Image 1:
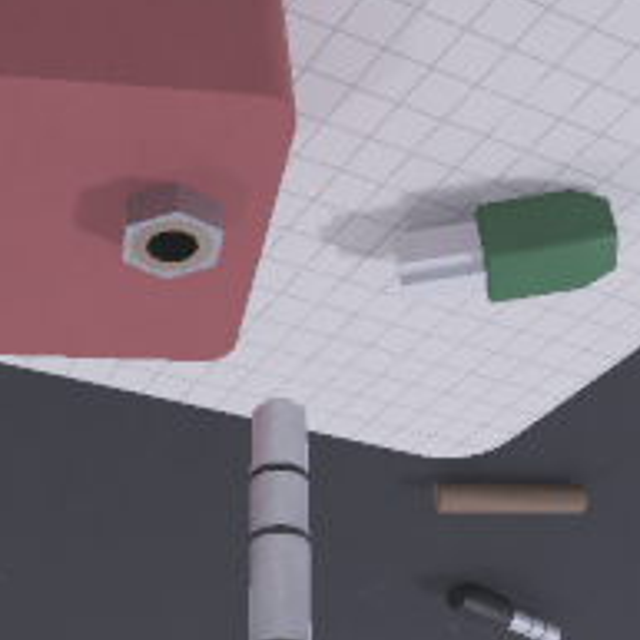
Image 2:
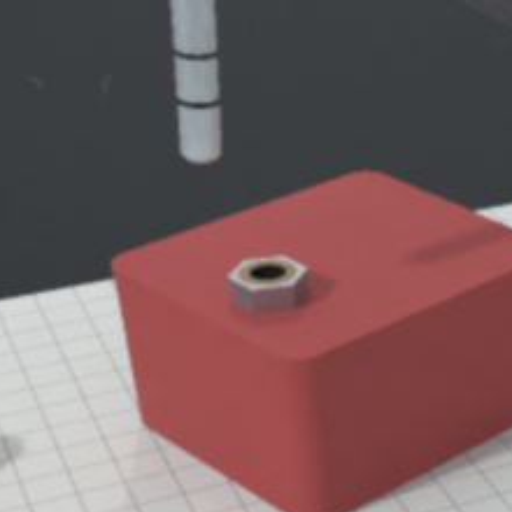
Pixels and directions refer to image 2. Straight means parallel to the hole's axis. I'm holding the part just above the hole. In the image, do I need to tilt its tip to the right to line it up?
Yes
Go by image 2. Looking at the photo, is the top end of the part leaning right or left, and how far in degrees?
Right, 5°
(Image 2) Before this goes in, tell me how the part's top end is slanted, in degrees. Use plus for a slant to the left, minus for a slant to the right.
-5°
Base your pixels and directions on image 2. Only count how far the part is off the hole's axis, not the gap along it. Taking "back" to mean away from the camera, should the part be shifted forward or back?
back
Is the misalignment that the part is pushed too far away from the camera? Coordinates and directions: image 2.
No
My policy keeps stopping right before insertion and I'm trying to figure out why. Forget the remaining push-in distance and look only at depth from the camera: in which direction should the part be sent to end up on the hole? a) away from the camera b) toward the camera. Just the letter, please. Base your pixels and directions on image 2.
a
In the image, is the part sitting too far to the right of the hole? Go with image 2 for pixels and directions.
No
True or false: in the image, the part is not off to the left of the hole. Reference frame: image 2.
False
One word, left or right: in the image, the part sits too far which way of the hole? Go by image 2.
left
